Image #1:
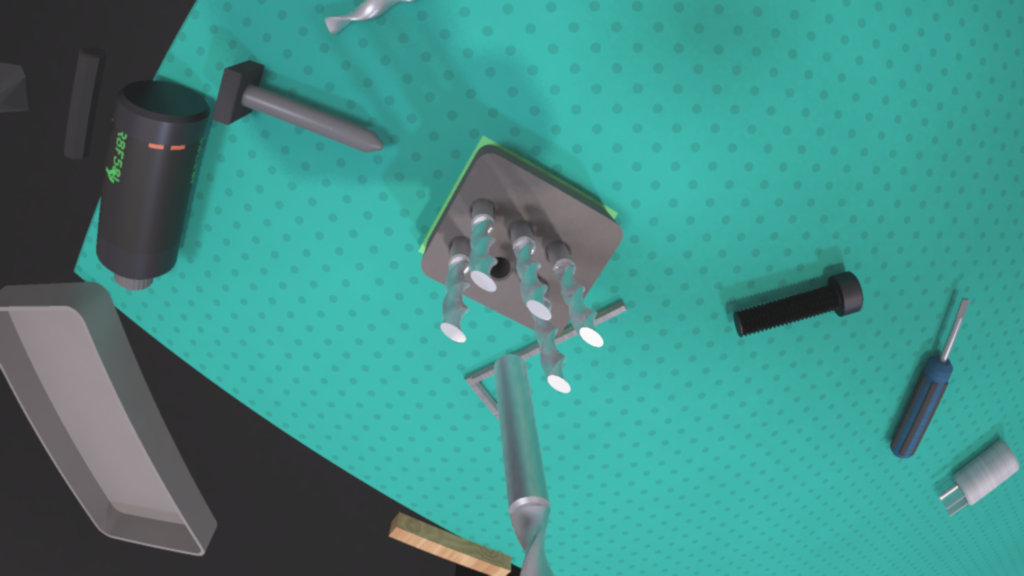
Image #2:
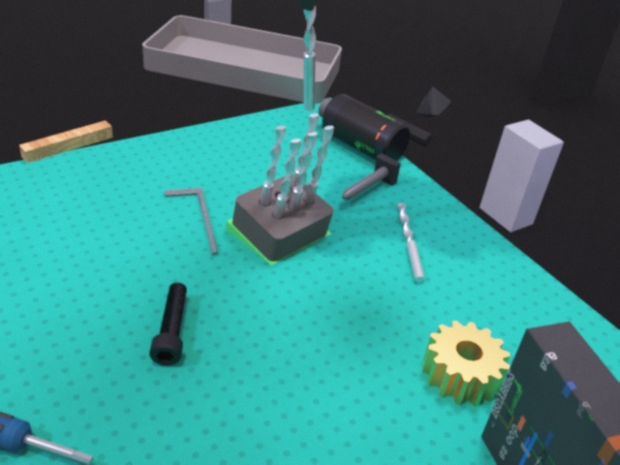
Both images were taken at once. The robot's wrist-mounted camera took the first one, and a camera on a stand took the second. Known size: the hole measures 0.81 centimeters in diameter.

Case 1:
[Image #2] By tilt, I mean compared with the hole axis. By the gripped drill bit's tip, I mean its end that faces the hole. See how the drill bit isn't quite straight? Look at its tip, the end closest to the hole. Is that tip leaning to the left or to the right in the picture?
Right
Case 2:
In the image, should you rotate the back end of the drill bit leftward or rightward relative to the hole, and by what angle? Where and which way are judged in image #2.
Rightward, 11.4°
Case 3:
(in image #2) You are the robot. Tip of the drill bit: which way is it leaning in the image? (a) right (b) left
a
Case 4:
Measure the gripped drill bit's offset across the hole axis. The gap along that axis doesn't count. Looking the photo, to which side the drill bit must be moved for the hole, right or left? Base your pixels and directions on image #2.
Left
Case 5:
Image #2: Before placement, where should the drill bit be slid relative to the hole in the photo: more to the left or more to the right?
It should be slid more to the left.
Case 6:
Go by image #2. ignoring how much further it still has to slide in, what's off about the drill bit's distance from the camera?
it's too close
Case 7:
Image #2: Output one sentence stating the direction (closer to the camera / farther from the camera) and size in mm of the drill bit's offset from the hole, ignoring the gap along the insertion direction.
The drill bit is 0.9 mm closer to the camera.
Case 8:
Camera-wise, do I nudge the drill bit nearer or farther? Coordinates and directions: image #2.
farther
